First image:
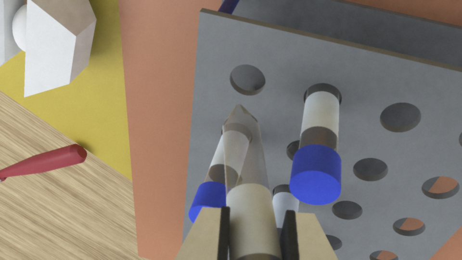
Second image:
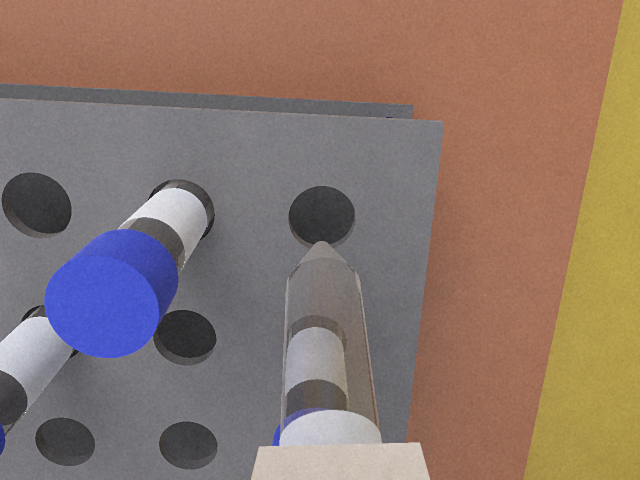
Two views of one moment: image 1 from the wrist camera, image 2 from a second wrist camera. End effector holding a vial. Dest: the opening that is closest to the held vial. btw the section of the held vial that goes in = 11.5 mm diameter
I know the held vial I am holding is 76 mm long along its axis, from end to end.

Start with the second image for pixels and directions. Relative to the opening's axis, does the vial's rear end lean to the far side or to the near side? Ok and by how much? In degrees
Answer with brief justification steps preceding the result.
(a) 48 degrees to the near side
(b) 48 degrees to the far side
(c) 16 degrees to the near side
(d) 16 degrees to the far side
Tip at (321, 247)
30 mm back along its center line: (328, 388)
If it were straight, that would be at (325, 333)
The difference has a component of 60.7 px to the far side
At about 7.18 px/mm, that's 60.7 / 7.18 = 8.5 mm
Its rear end leans asin(8.5 / 30) = 16° that way, so its tip points to the near side
Final answer: d
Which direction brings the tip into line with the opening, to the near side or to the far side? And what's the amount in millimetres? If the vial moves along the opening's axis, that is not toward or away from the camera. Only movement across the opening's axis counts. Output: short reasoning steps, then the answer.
The second image: tip at (321, 247), opening at (322, 218)
The first image: tip at (238, 107), opening at (247, 80)
Let g be the gap along the axis, d the offset away from the second image's camera, and s the offset to the right in the second image
s ≈ -0.3 mm
In the second image it looks 4.9 mm out along the axis: 0.29 g + 0.96 d = 4.9
In the first image it looks 9.3 mm out along the axis: 0.57 g - 0.19 d - 0.8 s = 9.3
Solving: g = 16.0 mm, d = 0.3 mm
Final answer: Near side, 0.3 mm
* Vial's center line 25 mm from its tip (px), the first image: (244, 162)
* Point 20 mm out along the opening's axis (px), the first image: (235, 113)
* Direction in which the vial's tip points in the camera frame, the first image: [-0.05, -0.66, 0.75]
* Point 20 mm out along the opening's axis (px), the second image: (323, 254)
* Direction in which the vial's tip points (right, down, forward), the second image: [-0.03, -0.58, 0.82]
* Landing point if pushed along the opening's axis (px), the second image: (320, 220)
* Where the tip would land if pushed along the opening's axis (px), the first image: (248, 81)
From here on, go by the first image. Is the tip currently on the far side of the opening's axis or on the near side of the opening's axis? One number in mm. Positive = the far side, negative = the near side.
+0.2
